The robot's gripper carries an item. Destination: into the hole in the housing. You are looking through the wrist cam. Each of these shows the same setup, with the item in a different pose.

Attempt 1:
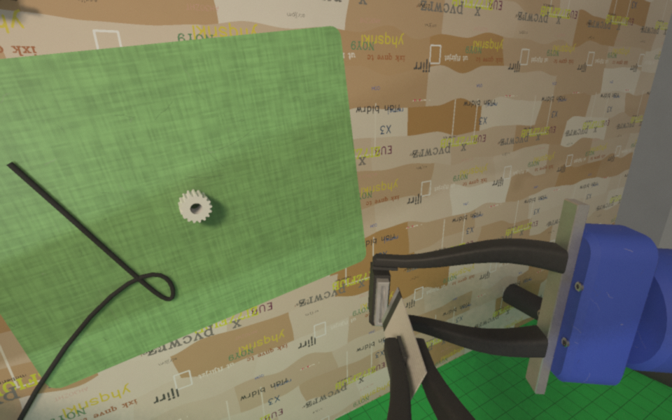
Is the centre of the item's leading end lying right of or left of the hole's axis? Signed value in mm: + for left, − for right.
-4.3
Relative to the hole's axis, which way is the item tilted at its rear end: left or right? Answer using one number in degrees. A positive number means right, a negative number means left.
-1.3
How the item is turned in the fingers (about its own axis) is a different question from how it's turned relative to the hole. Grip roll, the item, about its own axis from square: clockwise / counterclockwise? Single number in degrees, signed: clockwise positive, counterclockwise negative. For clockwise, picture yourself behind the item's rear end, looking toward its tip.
19.0
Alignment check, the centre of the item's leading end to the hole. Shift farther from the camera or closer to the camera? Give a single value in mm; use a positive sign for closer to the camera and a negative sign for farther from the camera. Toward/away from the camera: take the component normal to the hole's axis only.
-2.4
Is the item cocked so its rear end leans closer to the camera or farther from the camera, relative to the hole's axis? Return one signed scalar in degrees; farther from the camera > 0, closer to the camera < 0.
1.8
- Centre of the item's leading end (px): (390,303)

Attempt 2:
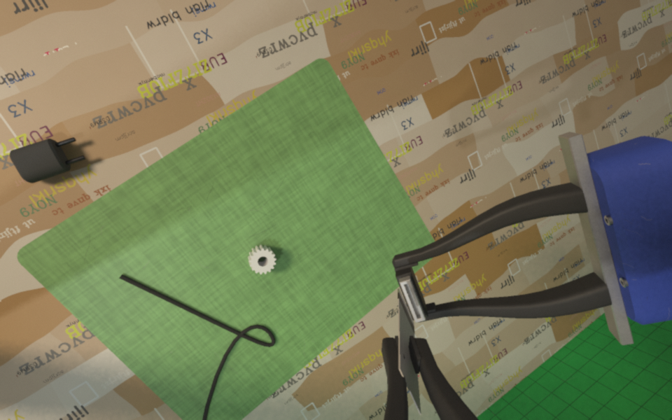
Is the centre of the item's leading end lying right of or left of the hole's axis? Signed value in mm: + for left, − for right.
4.0
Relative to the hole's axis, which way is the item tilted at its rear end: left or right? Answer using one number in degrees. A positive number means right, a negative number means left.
-1.9
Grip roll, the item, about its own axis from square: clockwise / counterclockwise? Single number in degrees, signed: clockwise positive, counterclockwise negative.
-25.8
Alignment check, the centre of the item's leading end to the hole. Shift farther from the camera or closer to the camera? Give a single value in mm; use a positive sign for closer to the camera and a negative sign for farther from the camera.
-4.9
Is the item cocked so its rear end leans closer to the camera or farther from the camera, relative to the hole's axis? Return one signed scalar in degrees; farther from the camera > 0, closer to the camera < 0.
0.9
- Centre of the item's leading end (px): (405,305)
